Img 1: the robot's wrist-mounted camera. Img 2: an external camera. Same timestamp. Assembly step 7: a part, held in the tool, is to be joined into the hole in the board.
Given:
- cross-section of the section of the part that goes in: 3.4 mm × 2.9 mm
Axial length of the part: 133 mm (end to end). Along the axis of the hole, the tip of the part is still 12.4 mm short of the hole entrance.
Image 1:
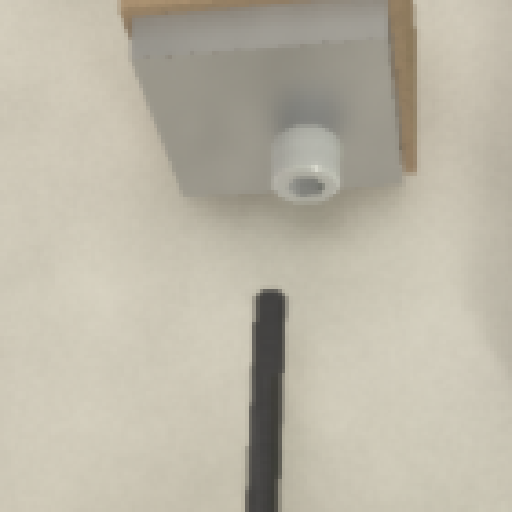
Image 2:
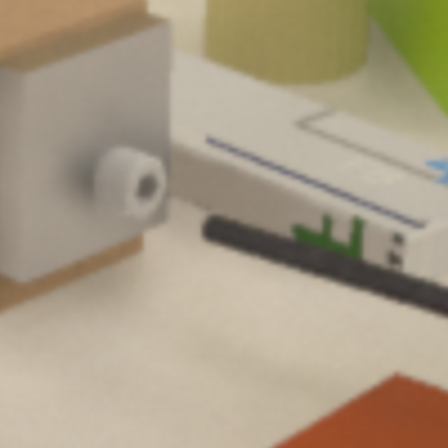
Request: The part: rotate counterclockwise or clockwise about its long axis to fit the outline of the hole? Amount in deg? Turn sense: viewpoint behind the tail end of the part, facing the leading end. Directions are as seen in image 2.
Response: Hard to tell from this view: probably between 13 degrees clockwise and 23 degrees counterclockwise. A closer look or another angle would help.
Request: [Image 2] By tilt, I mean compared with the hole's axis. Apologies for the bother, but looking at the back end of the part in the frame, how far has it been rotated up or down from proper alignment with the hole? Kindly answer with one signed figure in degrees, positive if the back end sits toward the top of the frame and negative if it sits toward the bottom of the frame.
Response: +3°
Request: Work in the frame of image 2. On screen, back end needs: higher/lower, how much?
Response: Lower, 3°
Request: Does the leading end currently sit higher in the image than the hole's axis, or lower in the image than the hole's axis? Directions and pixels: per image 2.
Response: lower
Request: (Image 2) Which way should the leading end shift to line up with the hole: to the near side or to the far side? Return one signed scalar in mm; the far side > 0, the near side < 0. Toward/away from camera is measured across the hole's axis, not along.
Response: 2.9
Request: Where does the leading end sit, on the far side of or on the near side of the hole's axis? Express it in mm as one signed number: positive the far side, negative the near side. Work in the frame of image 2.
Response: -2.9
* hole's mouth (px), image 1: [305, 187]
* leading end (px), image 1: [270, 294]
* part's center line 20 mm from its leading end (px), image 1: [263, 472]
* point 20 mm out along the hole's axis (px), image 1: [301, 360]
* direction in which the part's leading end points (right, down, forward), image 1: [0.05, -0.94, 0.35]
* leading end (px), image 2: [208, 227]
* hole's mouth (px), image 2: [147, 188]
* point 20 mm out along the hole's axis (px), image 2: [278, 238]
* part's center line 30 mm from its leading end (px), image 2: [417, 292]
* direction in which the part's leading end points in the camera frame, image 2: [-0.78, -0.32, 0.53]
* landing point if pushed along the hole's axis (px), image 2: [127, 196]
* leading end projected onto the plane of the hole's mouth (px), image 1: [274, 189]
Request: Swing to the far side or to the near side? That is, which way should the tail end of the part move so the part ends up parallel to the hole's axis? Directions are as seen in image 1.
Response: far side
